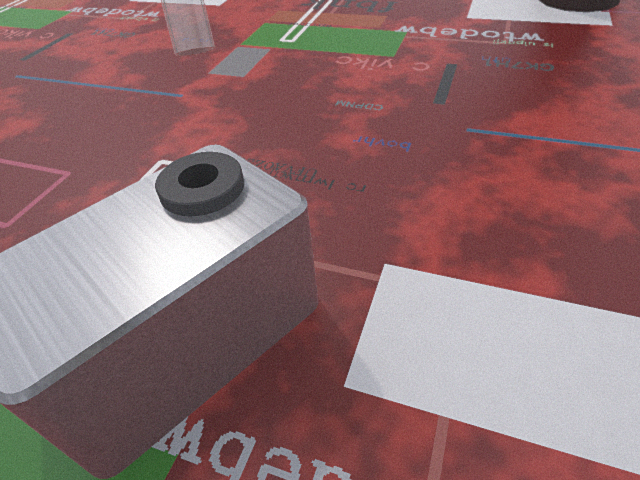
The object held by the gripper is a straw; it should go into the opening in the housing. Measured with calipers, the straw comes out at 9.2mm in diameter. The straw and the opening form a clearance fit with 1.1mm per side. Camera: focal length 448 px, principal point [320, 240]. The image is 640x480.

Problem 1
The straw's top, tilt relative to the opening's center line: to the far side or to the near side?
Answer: far side
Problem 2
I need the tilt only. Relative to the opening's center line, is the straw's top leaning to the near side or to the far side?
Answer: far side
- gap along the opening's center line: 34.3 mm
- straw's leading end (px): [195, 51]
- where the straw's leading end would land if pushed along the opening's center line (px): [227, 172]
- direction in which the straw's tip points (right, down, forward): [0.18, 0.94, 0.29]
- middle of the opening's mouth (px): [198, 175]
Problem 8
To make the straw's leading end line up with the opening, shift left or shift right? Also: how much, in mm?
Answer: 8.0 mm left
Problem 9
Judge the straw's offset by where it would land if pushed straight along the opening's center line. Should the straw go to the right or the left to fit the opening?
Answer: It should go to the left.
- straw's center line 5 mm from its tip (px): [189, 28]
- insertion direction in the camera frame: [0.07, 0.70, 0.71]
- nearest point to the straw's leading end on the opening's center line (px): [159, 55]
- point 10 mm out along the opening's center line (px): [188, 145]
